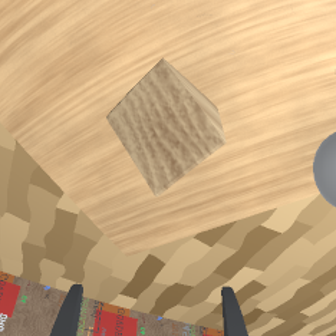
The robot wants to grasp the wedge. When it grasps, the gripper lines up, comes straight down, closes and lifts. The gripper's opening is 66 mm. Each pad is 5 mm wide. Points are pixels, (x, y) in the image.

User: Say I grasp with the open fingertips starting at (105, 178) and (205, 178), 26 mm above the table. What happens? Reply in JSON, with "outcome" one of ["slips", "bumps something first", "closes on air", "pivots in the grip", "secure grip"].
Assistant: {"outcome": "slips"}
